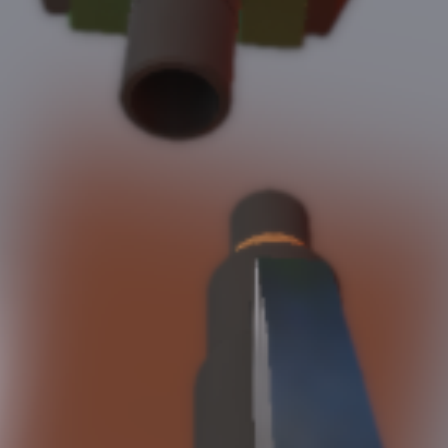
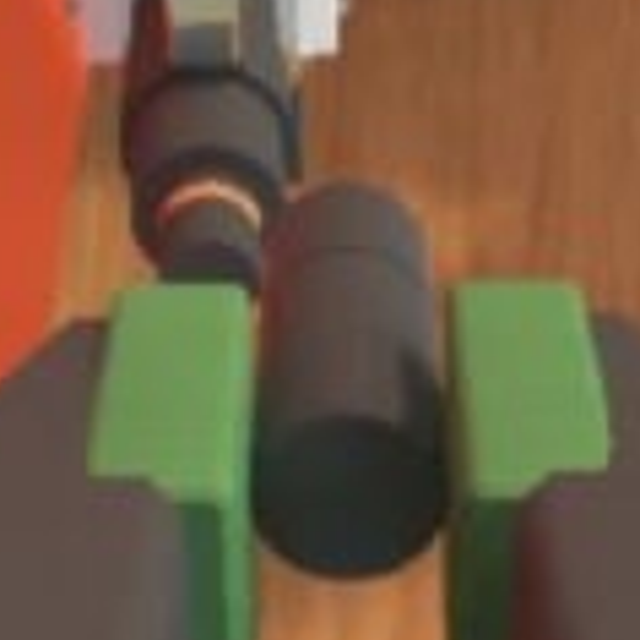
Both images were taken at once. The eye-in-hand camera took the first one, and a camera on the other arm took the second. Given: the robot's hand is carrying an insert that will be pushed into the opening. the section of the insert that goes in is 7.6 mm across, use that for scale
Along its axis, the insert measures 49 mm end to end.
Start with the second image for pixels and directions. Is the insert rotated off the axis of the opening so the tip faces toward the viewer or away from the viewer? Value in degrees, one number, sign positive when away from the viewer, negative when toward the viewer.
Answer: 7
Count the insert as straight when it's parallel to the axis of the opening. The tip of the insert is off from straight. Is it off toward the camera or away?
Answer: away
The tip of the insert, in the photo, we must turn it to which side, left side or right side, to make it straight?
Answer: left
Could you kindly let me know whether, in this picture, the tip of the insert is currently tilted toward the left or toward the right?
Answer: The tip is tilted toward the right.
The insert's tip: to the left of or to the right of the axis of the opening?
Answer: left
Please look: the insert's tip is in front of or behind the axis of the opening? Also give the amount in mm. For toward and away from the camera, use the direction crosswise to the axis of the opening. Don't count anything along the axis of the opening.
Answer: behind, 6.5 mm
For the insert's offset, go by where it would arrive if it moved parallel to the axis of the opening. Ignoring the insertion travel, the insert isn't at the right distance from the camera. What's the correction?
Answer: Bring it closer to the camera.
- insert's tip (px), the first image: (269, 219)
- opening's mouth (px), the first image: (175, 102)
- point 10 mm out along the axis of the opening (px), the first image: (166, 177)
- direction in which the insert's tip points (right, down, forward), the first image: [0.00, -0.50, 0.87]
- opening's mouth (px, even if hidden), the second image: (345, 256)
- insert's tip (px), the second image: (210, 285)
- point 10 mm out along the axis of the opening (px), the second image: (345, 200)
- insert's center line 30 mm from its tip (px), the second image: (205, 99)
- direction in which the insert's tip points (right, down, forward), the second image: [0.06, 0.58, -0.81]
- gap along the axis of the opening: 8.5 mm
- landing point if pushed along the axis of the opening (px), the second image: (204, 337)
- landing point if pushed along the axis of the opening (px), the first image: (271, 155)
